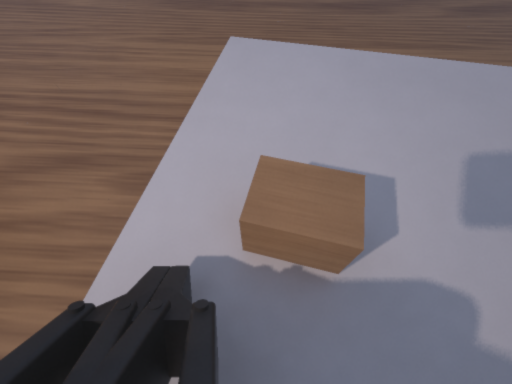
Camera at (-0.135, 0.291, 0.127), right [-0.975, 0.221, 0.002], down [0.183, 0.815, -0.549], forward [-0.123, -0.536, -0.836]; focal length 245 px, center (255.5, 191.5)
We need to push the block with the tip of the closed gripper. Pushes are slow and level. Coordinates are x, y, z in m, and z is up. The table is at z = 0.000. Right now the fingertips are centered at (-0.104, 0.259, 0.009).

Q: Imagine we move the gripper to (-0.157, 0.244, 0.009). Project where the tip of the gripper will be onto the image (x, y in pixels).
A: (277, 233)

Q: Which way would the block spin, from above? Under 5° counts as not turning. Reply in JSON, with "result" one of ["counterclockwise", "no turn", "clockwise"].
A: {"result": "clockwise"}
